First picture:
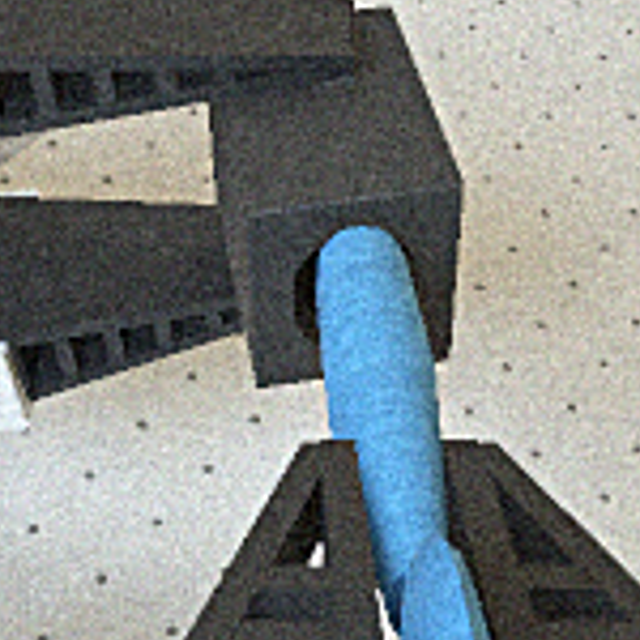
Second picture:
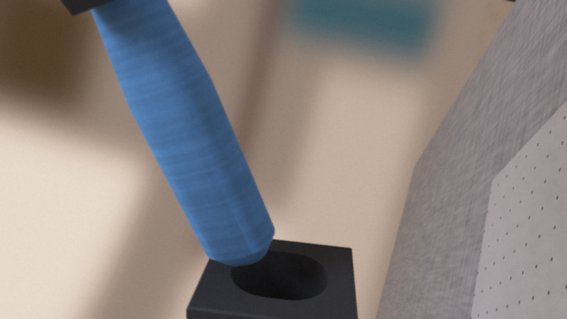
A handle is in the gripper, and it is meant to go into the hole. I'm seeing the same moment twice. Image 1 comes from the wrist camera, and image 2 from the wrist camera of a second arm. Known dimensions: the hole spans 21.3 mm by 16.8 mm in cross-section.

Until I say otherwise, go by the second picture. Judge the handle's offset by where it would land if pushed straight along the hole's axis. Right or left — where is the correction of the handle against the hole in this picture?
Right
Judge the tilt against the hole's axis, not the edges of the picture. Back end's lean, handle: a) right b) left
b
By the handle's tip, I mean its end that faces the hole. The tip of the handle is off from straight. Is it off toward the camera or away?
away
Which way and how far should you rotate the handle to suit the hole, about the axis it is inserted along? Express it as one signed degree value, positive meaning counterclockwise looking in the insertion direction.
+4°
